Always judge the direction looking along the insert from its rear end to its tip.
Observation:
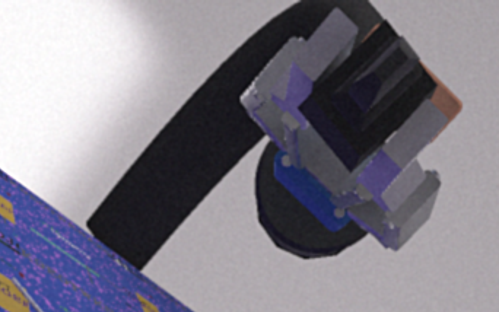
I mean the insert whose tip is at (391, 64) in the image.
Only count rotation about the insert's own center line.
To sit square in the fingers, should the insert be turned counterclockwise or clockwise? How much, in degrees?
Clockwise, 5.3 degrees
